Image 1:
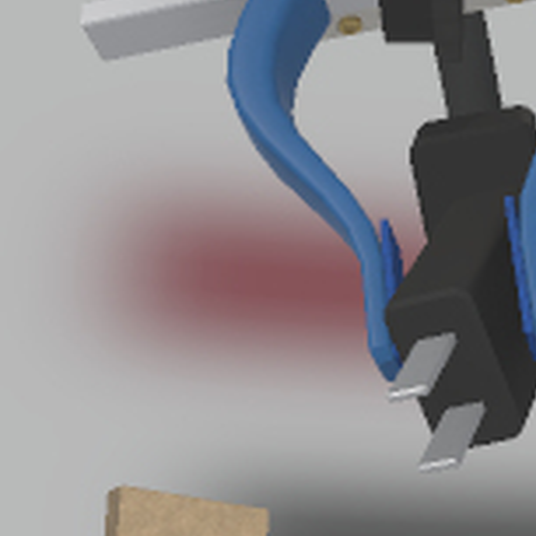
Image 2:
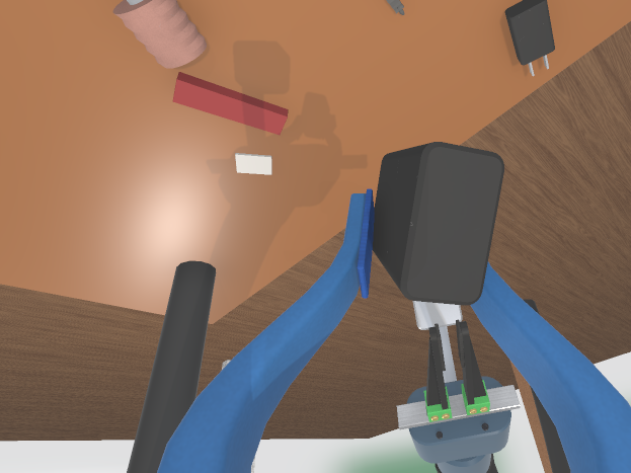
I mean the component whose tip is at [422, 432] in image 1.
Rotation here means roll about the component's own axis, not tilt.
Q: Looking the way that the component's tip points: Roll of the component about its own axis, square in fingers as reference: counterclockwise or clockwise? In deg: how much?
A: 9° clockwise
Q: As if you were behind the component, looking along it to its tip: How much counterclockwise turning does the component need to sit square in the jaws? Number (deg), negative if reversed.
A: 9
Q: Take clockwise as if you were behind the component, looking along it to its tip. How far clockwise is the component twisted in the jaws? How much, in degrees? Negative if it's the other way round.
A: 9
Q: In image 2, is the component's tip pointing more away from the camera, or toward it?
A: away
